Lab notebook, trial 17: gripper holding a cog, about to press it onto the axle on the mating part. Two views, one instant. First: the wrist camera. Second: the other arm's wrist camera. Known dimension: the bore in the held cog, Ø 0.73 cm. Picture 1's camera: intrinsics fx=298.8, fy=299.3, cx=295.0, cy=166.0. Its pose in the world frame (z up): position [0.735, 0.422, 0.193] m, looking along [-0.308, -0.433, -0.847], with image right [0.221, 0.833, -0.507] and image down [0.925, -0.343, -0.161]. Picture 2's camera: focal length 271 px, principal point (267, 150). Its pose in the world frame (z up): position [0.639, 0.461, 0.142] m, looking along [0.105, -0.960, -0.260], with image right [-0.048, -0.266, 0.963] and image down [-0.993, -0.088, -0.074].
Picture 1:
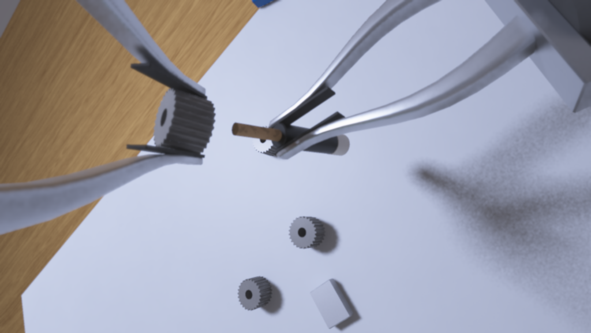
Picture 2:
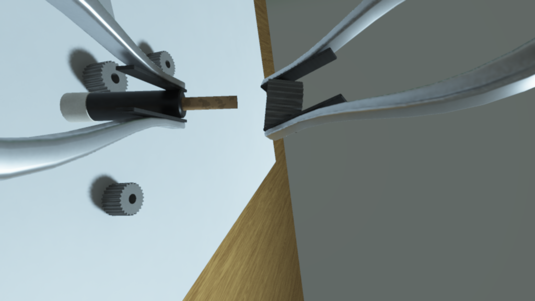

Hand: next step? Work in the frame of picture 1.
Tilt the cog's tail end 7.3 degrees toward the bottom of the picture and 3.5 degrees to the near side, pivoting on its leading end. Shift the cog 0.17 cm toward the top of the picture and 0.36 cm to the near side. Then guide it straight on.

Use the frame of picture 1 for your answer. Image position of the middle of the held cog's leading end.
(202, 128)

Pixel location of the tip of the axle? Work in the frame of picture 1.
(235, 128)

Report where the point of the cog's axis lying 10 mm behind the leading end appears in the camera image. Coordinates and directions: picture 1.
(178, 121)

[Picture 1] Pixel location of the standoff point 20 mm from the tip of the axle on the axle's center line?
(190, 122)

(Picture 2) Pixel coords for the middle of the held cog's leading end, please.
(265, 104)

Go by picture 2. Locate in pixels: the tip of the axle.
(237, 102)

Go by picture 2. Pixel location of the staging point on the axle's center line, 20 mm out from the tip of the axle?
(281, 100)

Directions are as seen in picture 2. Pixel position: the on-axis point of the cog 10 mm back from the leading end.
(287, 106)

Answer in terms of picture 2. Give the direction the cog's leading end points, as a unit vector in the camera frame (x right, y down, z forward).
[-1.00, -0.09, -0.02]

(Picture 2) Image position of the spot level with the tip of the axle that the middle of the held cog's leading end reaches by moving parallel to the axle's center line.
(237, 105)

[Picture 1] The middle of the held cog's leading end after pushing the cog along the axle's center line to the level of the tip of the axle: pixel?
(230, 132)

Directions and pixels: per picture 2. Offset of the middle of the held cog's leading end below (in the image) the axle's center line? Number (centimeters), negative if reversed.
0.15

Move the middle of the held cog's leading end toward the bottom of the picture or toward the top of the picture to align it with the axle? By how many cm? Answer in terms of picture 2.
up, 0.15 cm
